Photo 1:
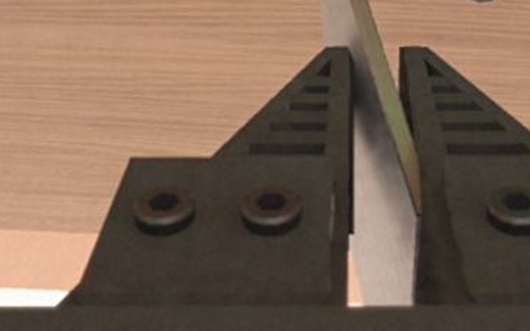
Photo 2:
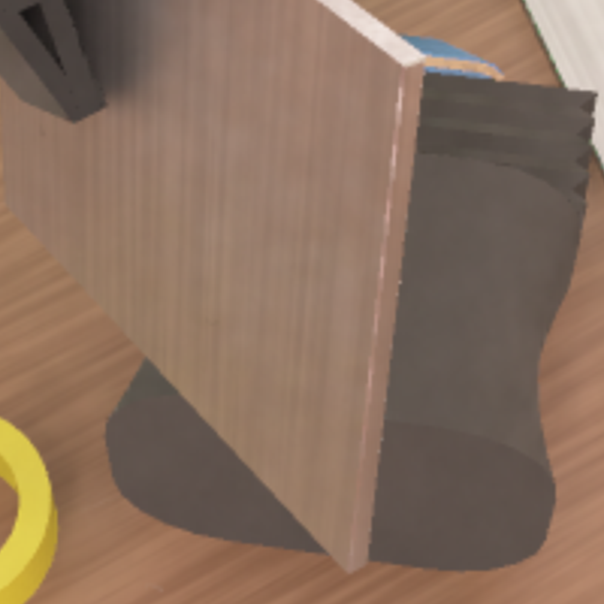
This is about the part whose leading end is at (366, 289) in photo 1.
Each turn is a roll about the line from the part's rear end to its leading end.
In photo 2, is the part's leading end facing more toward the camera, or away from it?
Toward
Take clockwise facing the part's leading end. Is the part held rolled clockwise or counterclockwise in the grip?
Clockwise
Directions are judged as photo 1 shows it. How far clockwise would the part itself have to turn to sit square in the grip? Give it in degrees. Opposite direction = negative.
13
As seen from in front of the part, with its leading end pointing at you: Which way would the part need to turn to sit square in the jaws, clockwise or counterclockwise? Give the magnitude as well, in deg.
Counterclockwise, 13°
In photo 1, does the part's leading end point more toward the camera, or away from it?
Away
